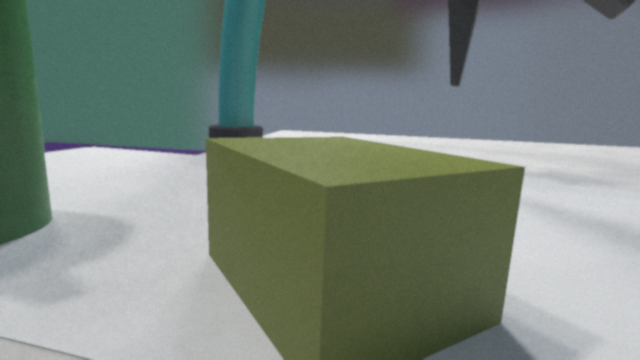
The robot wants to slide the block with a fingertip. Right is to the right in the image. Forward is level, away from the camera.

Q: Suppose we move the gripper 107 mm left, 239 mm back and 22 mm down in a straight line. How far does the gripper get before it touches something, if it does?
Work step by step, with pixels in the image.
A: Path of the gripper's tip: (455, 86) to (379, 112)
Height above the table: 82 mm to 60 mm
Nothing is in the way.
Answer: All the way
